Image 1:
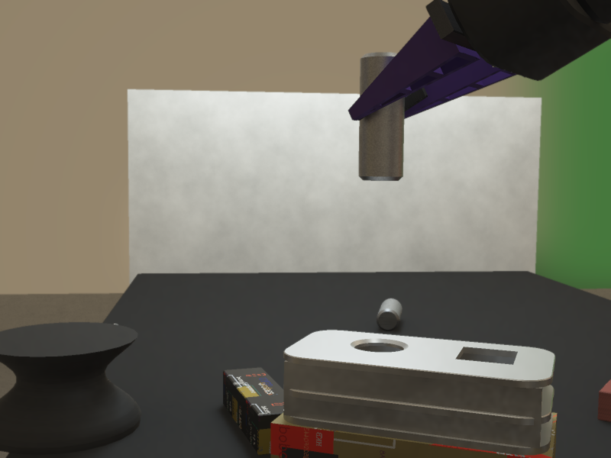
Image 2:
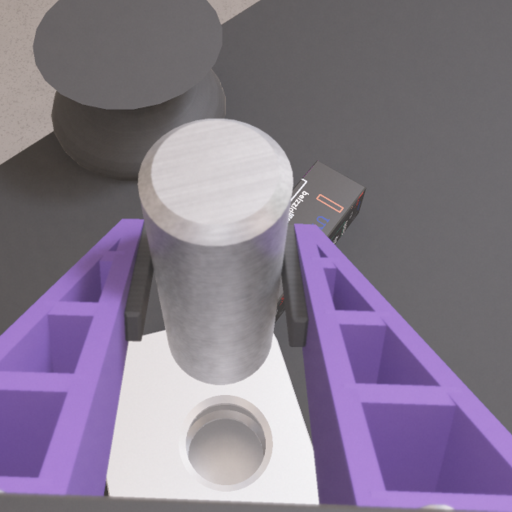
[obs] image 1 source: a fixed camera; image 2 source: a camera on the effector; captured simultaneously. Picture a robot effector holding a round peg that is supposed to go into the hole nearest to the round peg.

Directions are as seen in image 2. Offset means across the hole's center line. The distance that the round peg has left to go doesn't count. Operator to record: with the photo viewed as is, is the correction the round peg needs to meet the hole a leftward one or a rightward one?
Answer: Rightward
